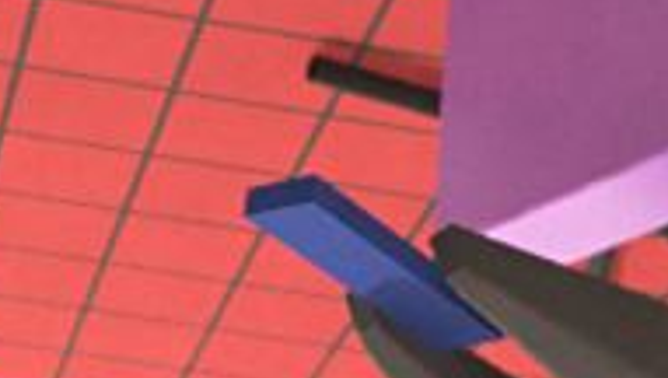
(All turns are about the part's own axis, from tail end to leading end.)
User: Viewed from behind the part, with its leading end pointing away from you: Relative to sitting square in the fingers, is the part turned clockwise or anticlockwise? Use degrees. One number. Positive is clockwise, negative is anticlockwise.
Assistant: -26.0

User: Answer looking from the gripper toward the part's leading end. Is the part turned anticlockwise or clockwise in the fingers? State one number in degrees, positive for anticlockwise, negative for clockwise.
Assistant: 26.0

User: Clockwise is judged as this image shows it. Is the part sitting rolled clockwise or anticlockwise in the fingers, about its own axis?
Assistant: Clockwise
